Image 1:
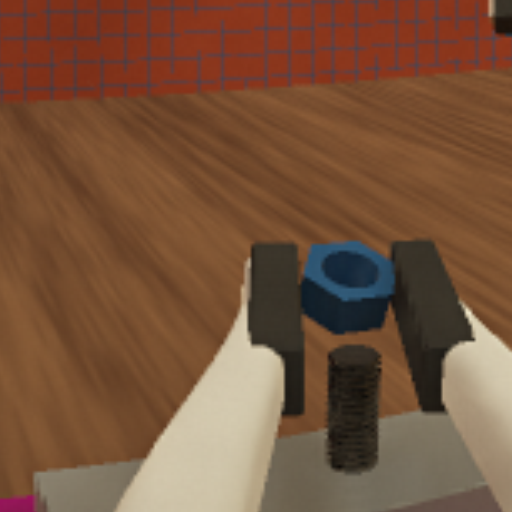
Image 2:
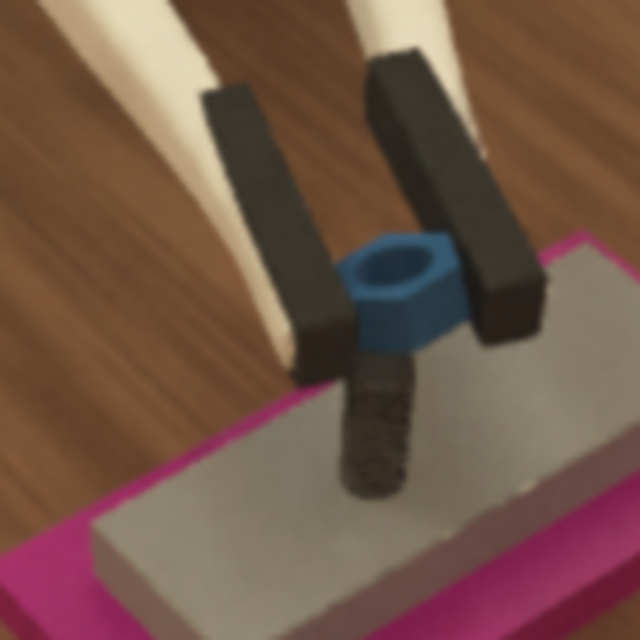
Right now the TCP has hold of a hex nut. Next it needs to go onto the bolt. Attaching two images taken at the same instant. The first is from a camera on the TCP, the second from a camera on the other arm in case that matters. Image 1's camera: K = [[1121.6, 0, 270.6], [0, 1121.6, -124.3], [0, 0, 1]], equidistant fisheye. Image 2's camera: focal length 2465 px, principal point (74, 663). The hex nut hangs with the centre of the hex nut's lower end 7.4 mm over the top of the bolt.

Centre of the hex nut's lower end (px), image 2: (406, 320)

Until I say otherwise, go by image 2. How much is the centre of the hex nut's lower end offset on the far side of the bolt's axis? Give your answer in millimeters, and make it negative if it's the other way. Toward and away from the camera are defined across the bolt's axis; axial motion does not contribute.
-0.8
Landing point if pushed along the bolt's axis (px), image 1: (341, 350)
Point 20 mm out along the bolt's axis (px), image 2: (391, 225)

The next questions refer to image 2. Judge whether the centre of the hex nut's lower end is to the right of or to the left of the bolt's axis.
Right

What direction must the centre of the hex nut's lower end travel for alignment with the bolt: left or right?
Left
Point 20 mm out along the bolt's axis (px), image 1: (357, 227)
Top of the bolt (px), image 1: (354, 354)
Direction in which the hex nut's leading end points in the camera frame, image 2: [0.27, 0.77, 0.57]

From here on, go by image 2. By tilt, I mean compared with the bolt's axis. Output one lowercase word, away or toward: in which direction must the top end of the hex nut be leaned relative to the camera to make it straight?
toward

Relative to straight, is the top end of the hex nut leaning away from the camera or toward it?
It leans 13.6 degrees away from the camera.
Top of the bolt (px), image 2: (380, 362)
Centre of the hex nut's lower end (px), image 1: (341, 305)
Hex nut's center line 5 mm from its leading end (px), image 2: (397, 280)
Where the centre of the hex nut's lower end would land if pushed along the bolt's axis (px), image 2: (402, 369)
